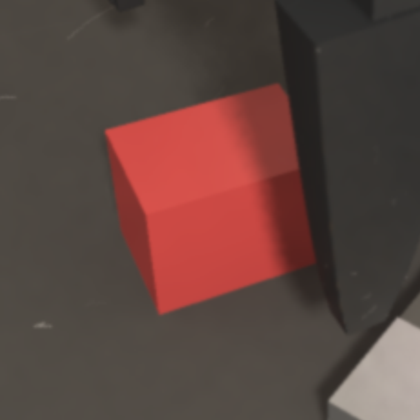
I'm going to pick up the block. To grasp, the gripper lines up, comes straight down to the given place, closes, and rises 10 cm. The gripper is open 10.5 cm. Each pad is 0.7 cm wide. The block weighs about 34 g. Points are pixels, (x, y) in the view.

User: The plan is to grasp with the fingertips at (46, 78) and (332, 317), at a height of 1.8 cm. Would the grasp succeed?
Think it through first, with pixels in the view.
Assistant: Way in: clear.
The fingers overlap it by 1.4 cm from their tips.
Width at the pads: 3.1 cm
Once gripped, the pads press on it about 20° from head-on.
Weight: about 34 g
Center of mass: (219, 197), 0.7 cm horizontally from the middle of where it's gripped
The pads can hold that.
Answer: Yes
